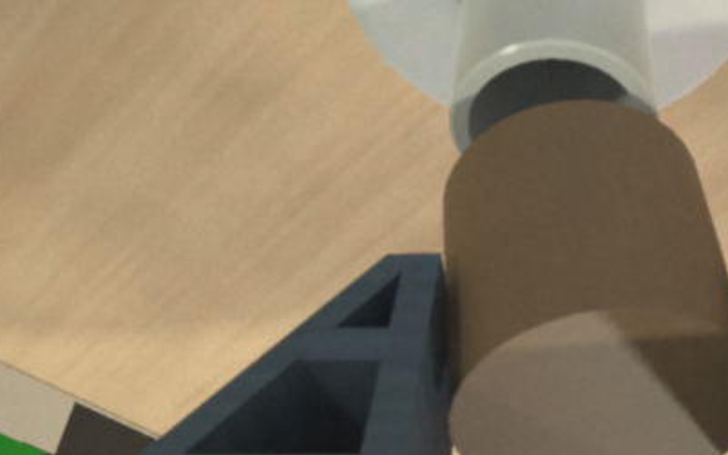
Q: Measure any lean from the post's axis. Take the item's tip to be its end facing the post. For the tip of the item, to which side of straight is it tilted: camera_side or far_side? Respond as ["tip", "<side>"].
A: ["tip", "far_side"]
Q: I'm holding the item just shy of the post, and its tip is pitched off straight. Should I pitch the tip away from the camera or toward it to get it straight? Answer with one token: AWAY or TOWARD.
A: TOWARD
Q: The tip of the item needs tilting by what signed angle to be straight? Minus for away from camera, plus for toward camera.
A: +3°
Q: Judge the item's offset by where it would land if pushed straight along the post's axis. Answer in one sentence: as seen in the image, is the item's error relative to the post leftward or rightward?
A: Its error is rightward.
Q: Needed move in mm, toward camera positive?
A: 4 mm
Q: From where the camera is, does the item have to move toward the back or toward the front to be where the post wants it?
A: front
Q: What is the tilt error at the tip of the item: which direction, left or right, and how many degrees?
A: Left, 6°
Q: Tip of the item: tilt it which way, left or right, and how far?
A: 6° to the right
